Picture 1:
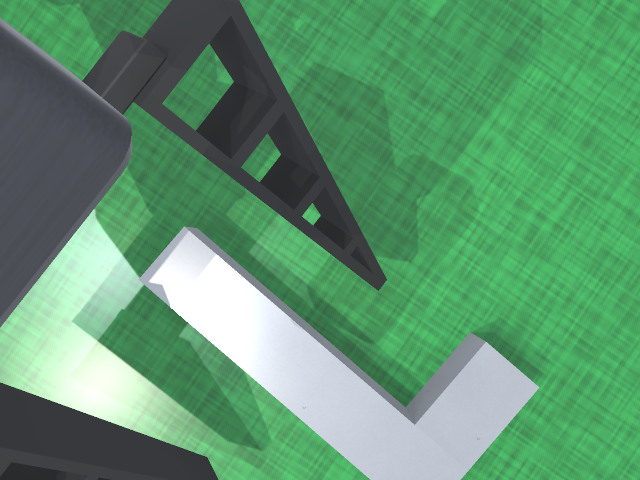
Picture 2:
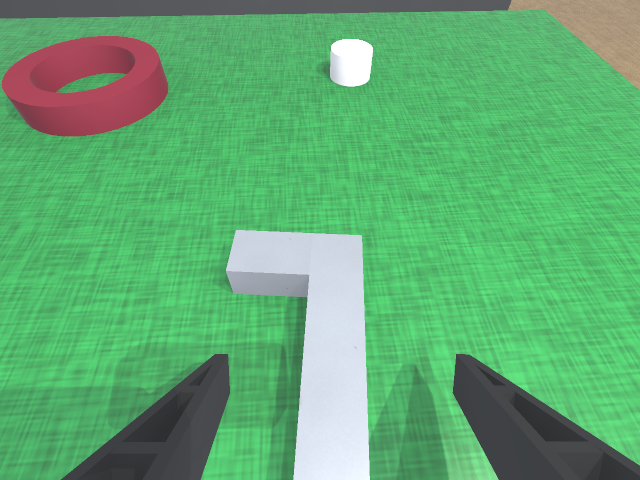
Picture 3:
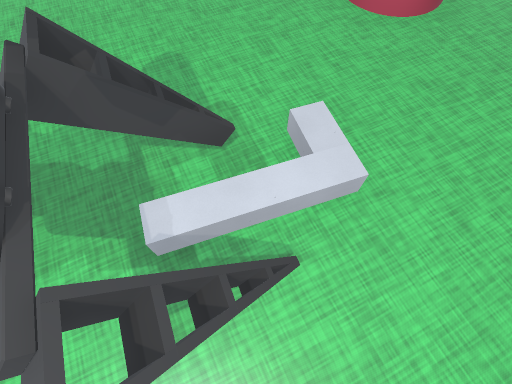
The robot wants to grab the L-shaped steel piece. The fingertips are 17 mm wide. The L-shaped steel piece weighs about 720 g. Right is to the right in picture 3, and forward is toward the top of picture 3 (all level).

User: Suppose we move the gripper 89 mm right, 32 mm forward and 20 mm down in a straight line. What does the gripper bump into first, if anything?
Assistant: The L-shaped steel piece
